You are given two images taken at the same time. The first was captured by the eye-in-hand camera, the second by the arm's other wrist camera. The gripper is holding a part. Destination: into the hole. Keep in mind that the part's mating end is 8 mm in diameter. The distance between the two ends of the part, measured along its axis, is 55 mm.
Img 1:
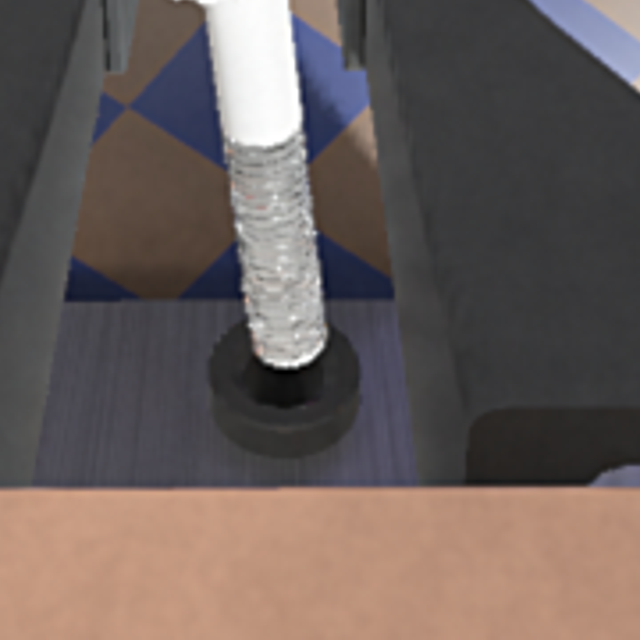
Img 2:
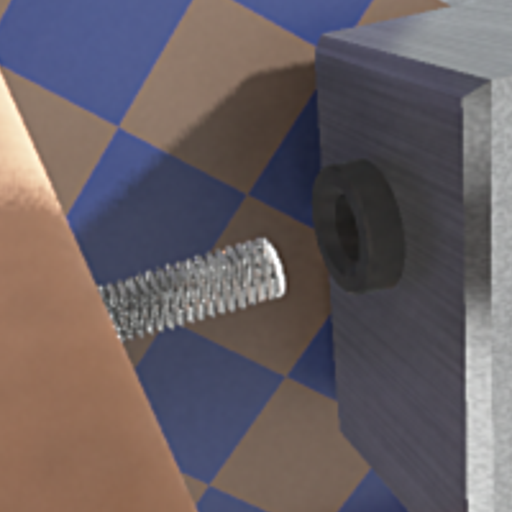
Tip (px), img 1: [288, 338]
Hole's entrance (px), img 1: [283, 365]
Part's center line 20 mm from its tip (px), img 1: [269, 185]
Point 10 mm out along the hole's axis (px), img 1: [283, 296]
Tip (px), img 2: [271, 266]
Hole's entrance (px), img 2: [338, 230]
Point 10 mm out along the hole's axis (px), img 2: [262, 246]
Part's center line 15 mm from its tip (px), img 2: [153, 301]
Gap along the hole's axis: 11.7 mm
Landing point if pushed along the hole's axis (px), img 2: [365, 247]
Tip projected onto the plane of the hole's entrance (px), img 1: [288, 421]

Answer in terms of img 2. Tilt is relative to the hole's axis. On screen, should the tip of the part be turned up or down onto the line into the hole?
down

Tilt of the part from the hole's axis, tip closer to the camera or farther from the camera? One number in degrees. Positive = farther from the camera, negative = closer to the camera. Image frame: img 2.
-2

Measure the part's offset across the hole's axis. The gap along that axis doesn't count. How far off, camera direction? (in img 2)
7.3 mm too close to the camera.

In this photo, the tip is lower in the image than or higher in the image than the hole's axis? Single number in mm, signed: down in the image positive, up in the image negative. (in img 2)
2.8

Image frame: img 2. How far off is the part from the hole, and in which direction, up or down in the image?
2.8 mm down
